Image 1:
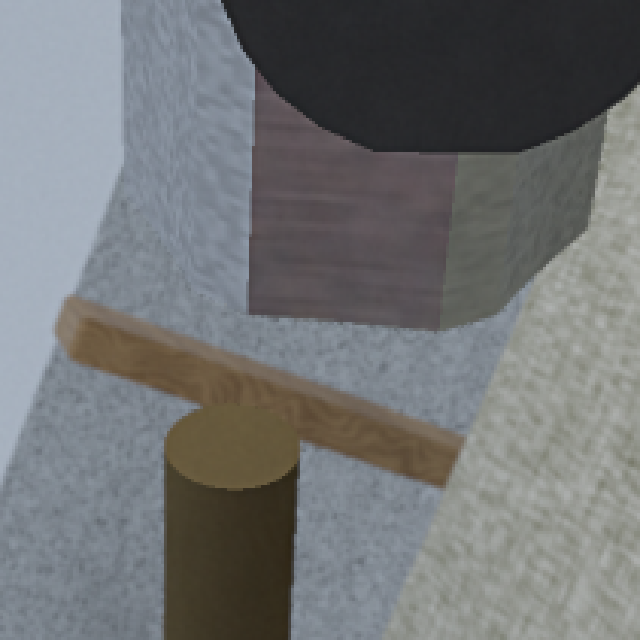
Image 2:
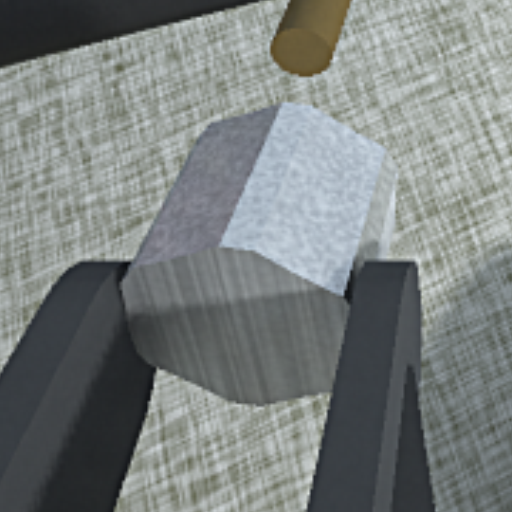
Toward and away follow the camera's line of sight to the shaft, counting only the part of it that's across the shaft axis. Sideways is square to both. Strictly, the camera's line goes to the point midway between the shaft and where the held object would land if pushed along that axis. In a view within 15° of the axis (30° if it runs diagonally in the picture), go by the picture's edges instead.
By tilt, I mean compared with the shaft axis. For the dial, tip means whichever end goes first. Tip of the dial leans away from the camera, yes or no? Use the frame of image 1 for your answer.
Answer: Yes

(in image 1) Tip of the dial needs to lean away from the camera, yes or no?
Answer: No

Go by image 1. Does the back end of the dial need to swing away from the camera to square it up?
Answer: Yes

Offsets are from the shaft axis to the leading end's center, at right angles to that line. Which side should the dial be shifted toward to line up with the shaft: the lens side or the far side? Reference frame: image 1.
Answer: the lens side

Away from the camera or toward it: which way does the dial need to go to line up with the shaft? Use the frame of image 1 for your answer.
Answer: toward

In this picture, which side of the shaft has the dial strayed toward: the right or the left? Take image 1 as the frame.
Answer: It has strayed toward the right.

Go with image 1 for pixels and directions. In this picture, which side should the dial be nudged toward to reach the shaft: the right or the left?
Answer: It should be nudged toward the left.
